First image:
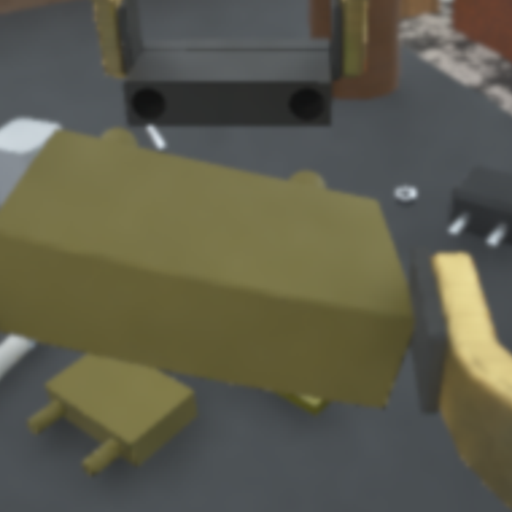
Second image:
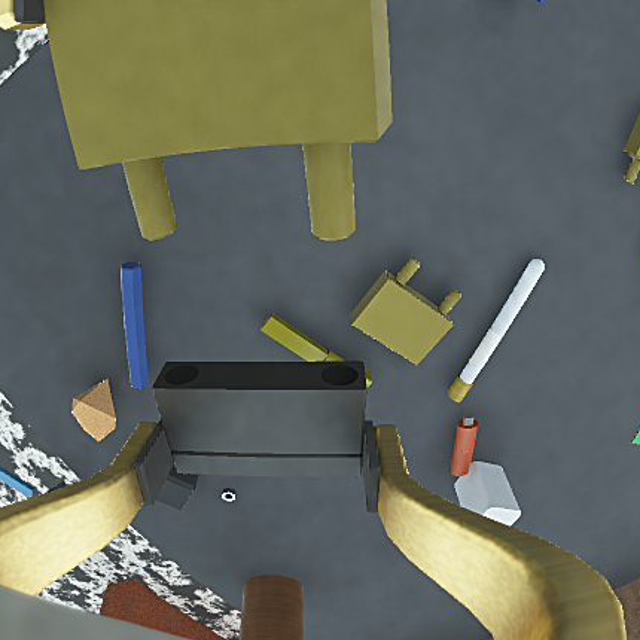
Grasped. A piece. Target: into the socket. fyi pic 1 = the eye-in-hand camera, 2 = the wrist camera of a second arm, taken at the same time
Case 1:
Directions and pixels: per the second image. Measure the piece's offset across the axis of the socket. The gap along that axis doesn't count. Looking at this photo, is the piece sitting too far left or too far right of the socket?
It's sitting too far left.
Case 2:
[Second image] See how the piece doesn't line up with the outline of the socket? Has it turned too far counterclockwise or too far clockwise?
clockwise
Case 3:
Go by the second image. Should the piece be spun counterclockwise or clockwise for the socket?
Counterclockwise
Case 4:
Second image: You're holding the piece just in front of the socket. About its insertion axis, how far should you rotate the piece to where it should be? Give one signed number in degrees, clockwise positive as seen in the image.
-15.1°
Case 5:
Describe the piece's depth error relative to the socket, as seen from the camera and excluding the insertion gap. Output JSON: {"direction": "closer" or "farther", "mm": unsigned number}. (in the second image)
{"direction": "closer", "mm": 2}
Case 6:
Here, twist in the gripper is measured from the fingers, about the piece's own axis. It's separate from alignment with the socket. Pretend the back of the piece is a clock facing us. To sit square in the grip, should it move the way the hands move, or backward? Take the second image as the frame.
It should move backward, 14.8°.
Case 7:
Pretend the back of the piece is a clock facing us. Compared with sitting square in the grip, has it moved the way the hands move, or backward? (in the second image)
It has moved the way the hands move, 14.8°.
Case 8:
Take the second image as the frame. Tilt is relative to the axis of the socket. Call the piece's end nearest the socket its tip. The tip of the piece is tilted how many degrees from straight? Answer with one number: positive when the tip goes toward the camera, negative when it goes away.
-7.2°
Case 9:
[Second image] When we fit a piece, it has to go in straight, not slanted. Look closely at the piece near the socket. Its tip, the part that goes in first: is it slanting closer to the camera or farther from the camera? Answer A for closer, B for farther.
B
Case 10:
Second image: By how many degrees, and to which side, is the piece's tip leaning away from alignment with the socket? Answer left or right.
6.1 degrees, right
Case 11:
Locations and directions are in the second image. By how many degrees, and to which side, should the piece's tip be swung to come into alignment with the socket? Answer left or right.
6.1 degrees, left
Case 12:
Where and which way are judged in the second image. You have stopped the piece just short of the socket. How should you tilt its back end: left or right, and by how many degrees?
Right, 6.1°
